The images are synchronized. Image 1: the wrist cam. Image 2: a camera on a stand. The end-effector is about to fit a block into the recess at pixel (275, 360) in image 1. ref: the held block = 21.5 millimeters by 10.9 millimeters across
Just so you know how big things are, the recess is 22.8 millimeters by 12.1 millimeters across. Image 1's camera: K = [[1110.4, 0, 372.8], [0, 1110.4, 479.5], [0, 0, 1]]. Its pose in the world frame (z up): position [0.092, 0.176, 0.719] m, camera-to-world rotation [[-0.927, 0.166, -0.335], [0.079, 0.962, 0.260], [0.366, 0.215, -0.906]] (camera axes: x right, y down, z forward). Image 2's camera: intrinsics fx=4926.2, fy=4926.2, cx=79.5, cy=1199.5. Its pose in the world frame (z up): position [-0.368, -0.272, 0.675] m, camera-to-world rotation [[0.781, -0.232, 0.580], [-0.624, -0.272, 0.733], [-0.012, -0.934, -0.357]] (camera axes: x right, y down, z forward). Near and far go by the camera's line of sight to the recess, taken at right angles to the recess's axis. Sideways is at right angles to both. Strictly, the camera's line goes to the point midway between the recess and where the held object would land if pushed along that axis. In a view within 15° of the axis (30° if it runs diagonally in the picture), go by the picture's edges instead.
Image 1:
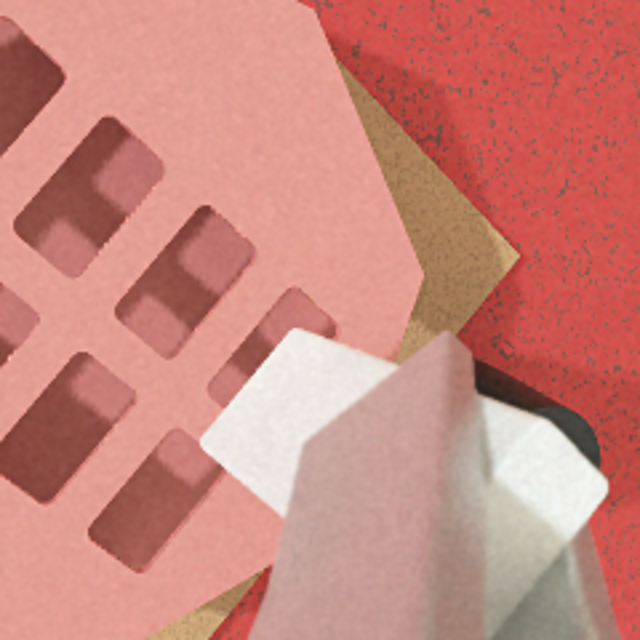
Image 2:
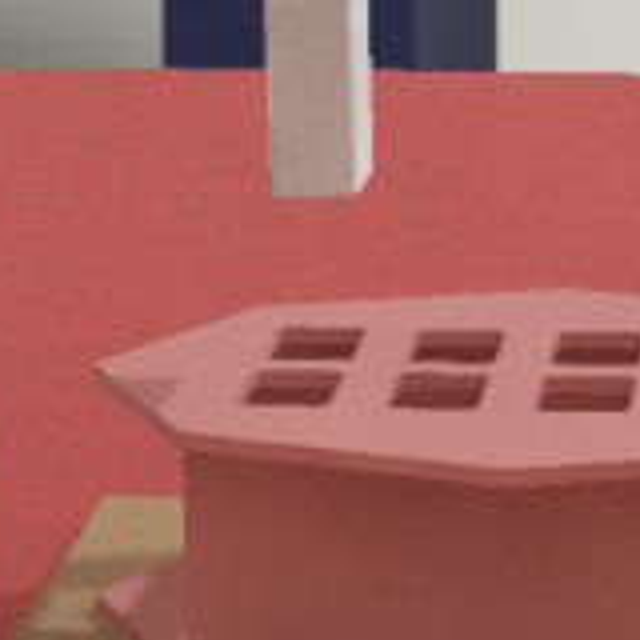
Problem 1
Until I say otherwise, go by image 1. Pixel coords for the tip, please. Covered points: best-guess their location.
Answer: [273, 407]
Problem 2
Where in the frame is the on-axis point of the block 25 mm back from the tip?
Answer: [338, 446]
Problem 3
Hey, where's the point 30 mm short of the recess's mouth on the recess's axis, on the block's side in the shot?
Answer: [337, 385]
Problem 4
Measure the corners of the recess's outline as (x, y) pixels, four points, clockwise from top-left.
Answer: [292, 281], [345, 330], [257, 437], [202, 390]
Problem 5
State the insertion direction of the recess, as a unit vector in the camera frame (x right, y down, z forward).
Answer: [-0.37, -0.21, 0.91]
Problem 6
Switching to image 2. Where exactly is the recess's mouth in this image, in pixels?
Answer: [290, 388]
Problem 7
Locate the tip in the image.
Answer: [323, 184]
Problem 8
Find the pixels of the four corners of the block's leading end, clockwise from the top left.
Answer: [290, 172], [374, 170], [357, 197], [271, 199]
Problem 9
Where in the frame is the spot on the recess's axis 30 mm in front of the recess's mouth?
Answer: [291, 151]
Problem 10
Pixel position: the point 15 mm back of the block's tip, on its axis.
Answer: [318, 65]
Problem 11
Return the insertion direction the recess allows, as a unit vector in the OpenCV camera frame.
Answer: [0.01, 0.93, 0.36]
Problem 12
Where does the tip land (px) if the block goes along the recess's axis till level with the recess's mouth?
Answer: [322, 376]
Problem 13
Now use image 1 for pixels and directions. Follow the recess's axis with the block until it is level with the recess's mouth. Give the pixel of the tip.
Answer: [229, 383]
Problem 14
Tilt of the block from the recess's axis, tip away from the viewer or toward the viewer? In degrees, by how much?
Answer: 2° toward
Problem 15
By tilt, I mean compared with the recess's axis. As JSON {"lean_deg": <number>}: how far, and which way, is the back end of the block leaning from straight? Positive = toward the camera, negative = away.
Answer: {"lean_deg": -2}
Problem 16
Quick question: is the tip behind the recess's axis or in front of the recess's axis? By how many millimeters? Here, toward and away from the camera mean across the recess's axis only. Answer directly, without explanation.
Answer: 5.2 mm in front
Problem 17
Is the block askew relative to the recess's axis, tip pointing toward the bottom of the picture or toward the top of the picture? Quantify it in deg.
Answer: 1° up
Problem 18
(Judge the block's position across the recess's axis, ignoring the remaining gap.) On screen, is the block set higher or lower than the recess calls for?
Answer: lower
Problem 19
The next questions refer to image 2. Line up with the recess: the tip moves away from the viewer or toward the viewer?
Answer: Toward
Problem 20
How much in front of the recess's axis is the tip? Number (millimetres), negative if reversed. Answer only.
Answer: -7.3
